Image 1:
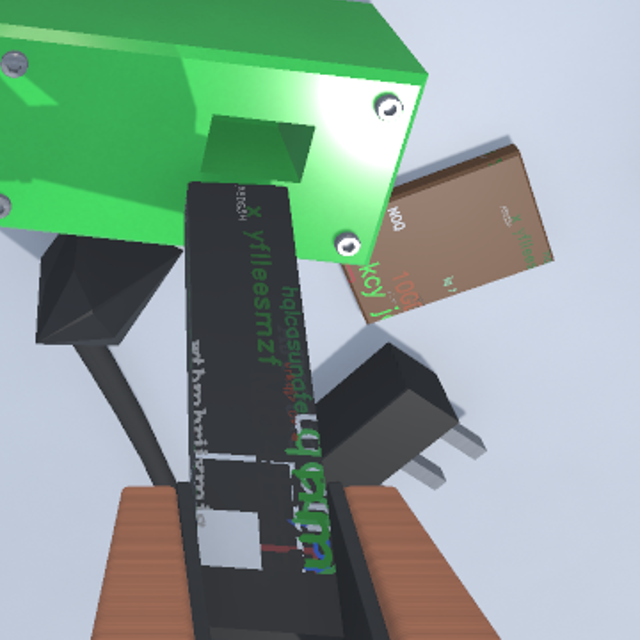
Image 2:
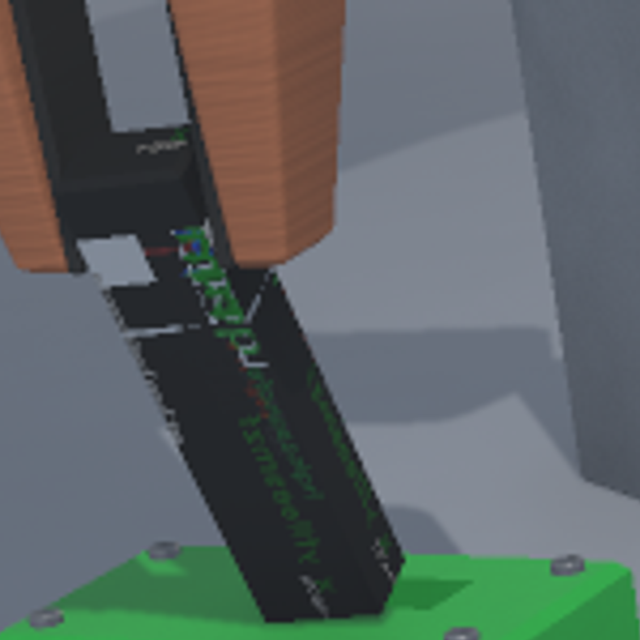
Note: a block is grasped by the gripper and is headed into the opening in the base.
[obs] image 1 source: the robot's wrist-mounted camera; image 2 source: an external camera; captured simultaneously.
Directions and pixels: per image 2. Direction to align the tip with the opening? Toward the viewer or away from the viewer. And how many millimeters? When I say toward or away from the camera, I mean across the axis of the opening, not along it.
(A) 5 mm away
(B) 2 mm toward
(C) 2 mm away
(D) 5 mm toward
A
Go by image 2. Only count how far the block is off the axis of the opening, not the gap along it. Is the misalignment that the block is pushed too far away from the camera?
No
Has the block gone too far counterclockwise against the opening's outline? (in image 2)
Yes
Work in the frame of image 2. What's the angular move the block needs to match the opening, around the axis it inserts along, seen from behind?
7 degrees clockwise
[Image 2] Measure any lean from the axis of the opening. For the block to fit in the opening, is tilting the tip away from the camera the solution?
No
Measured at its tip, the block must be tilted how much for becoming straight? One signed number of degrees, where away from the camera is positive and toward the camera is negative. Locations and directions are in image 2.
-18°
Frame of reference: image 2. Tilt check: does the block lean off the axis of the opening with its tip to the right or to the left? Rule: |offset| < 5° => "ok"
Right
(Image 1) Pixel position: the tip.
(234, 197)
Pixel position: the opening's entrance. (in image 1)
(257, 149)
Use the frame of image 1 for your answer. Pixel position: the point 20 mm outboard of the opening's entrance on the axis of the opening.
(284, 229)
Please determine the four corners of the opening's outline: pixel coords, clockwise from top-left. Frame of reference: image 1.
(212, 114), (316, 125), (300, 183), (200, 172)
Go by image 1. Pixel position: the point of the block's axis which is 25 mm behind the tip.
(245, 353)
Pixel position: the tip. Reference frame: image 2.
(338, 596)
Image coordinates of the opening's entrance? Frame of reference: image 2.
(393, 592)
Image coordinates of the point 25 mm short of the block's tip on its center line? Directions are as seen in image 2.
(253, 417)
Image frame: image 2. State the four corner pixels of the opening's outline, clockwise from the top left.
(312, 604), (358, 576), (475, 580), (430, 609)
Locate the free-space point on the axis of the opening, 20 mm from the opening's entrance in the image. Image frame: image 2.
(363, 422)
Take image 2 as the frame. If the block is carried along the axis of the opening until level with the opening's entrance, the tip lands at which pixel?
(341, 613)
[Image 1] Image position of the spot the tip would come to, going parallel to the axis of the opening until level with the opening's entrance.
(232, 190)
